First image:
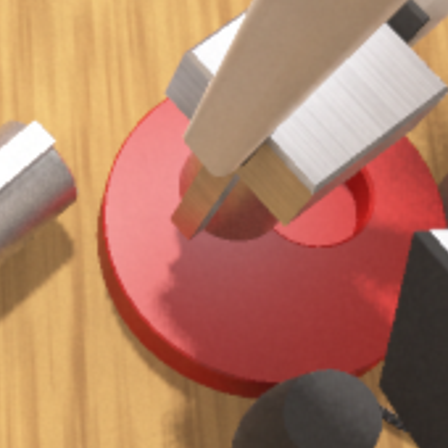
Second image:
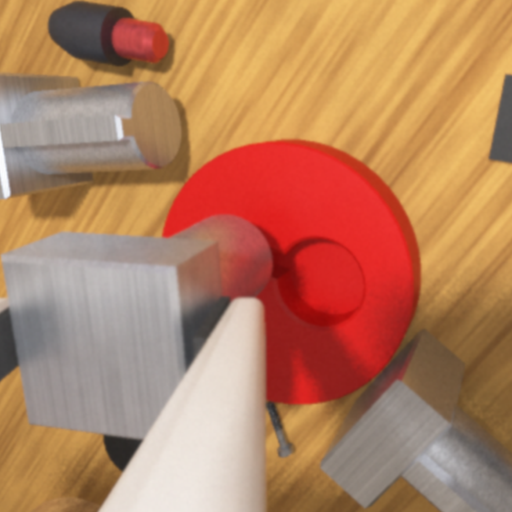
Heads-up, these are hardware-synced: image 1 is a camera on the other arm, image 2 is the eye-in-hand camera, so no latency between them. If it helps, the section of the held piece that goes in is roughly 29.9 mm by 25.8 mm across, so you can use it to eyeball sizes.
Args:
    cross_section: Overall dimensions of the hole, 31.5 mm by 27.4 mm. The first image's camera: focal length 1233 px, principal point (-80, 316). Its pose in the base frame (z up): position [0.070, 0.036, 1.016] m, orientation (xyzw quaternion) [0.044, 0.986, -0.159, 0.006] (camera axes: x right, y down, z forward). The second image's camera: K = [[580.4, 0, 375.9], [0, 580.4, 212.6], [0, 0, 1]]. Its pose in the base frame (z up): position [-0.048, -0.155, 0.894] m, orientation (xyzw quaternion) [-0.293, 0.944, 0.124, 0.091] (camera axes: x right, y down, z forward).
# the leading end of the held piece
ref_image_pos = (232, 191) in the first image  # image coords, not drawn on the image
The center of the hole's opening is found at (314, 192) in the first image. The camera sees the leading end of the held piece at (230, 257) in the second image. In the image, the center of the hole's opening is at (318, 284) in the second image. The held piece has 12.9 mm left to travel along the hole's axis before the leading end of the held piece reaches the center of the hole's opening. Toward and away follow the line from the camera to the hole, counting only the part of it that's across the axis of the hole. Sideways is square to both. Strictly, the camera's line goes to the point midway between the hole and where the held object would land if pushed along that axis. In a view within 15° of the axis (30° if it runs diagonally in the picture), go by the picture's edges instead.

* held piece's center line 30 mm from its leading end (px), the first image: (272, 134)
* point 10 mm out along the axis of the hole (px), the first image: (326, 174)
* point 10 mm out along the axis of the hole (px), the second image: (306, 294)
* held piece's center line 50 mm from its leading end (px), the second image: (120, 334)
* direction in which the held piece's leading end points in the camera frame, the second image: [0.20, -0.24, 0.95]
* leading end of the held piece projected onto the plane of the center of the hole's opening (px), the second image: (251, 246)
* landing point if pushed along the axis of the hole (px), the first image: (221, 212)
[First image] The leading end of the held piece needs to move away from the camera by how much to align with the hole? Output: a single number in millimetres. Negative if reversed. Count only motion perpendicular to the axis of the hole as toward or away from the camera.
16.8
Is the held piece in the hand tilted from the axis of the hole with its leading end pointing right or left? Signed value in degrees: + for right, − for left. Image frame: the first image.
-3.7
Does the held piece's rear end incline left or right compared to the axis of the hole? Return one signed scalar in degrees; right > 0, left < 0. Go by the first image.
3.7
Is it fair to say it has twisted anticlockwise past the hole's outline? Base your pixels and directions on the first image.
Yes
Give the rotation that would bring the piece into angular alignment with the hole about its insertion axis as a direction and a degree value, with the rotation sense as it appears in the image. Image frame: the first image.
clockwise 17.9 deg
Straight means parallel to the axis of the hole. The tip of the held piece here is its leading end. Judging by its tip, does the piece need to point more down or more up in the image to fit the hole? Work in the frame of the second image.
down
